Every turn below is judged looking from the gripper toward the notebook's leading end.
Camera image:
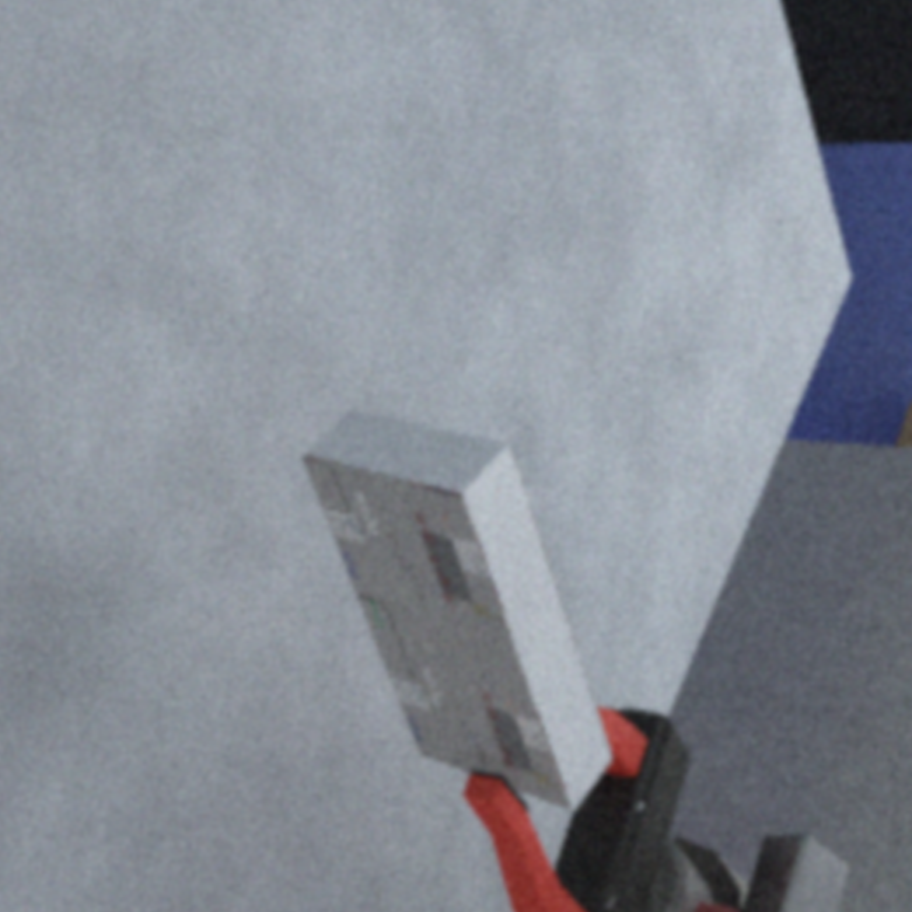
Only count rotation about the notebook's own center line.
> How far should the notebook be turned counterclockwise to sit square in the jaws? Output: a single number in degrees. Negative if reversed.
-9
